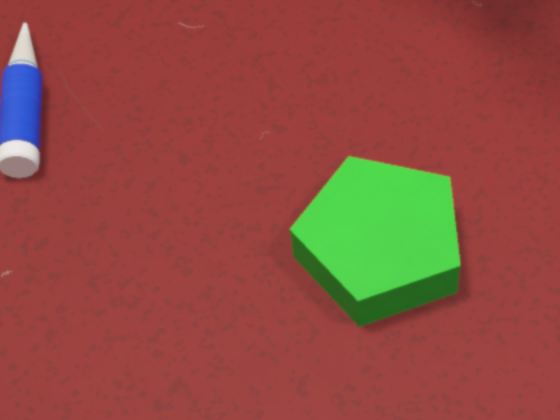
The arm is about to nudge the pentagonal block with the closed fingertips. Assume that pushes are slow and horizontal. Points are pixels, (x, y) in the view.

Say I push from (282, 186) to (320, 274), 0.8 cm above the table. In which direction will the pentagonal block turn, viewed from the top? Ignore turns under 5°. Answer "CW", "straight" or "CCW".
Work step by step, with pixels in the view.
In the view, it goes mostly down.
The center of mass is at (381, 238).
The push's line passes left of the center of mass.
Pushing down, left of the center of mass, turns it counterclockwise.
Answer: CCW
